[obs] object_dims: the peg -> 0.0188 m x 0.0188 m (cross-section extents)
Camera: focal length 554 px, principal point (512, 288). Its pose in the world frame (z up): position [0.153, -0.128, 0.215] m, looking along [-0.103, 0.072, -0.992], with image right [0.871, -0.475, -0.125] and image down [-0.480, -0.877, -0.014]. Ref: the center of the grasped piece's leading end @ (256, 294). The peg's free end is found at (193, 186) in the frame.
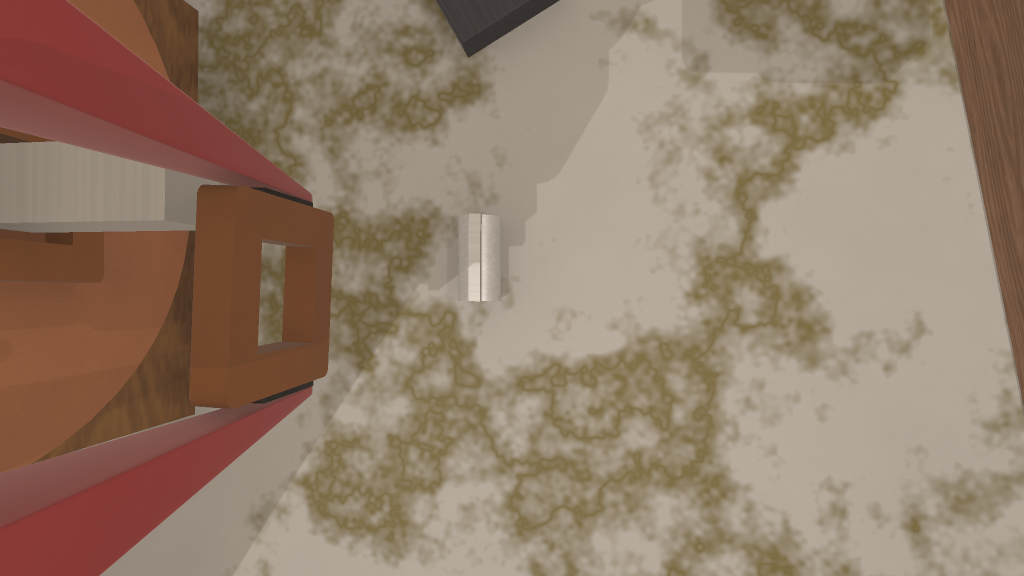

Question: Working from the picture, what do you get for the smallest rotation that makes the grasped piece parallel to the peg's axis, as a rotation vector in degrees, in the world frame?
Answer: [0, -1, 2]
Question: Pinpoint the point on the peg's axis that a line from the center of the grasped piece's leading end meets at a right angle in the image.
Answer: (253, 185)
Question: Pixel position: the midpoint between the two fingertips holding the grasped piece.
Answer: (306, 294)
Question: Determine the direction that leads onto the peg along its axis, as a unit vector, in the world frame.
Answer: [-0.88, 0.48, 0.00]
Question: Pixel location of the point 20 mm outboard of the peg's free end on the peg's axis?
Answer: (271, 184)
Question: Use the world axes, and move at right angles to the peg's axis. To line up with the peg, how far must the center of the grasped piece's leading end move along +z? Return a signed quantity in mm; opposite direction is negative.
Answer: 1.8
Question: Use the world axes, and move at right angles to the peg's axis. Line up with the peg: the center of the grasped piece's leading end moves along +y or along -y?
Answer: +y
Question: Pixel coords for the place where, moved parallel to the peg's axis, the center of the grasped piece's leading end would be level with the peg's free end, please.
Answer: (198, 294)
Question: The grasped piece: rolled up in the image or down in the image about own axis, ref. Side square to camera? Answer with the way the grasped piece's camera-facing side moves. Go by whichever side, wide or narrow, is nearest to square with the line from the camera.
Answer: Down
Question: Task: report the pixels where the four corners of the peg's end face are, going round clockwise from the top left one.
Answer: (165, 137), (219, 157), (218, 230), (164, 220)
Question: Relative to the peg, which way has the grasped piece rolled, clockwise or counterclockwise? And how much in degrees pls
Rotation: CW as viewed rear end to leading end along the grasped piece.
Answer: Counterclockwise, 0.8°
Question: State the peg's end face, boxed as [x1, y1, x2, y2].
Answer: [164, 137, 219, 230]
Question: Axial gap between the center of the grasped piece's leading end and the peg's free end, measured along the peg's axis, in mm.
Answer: 15.3 mm
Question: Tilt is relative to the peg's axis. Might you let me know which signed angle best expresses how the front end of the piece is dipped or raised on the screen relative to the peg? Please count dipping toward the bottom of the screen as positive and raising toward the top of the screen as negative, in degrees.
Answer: -2.5°
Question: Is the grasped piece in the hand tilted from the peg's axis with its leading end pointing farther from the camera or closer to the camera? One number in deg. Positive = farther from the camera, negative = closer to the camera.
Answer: -0.5
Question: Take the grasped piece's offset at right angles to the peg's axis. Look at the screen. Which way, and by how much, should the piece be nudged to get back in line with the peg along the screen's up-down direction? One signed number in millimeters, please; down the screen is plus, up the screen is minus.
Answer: -26.1 mm
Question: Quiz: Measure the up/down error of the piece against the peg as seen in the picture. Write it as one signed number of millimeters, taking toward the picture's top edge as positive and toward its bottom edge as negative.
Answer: -26.1 mm
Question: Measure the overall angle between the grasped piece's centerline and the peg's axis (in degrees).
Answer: 2.6°
